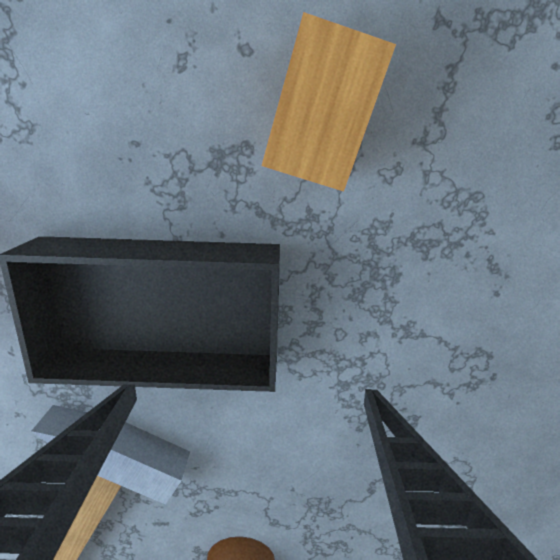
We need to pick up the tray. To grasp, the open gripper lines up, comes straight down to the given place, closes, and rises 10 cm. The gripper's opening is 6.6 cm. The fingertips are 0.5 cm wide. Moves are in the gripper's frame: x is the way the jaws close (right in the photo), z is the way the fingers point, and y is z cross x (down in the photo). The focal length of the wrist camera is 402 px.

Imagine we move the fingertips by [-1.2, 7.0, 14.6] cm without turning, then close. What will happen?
It's held firmly, and lifts cleanly.
